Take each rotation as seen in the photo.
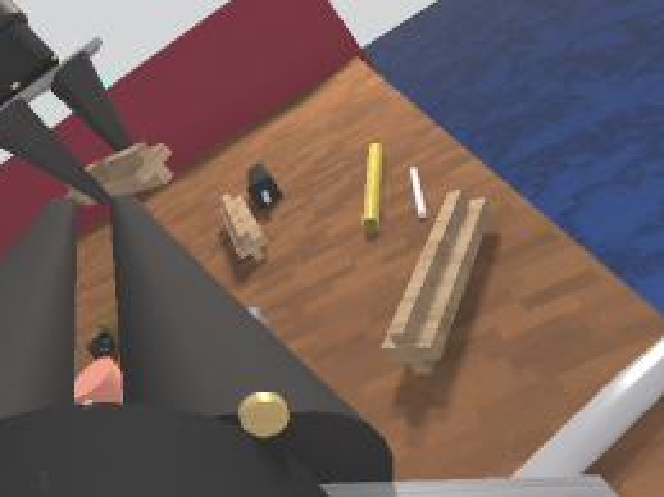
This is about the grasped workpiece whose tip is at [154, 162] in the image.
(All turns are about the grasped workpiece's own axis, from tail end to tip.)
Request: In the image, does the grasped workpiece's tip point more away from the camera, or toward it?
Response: Toward

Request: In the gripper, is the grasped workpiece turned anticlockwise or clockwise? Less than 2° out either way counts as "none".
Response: Anticlockwise
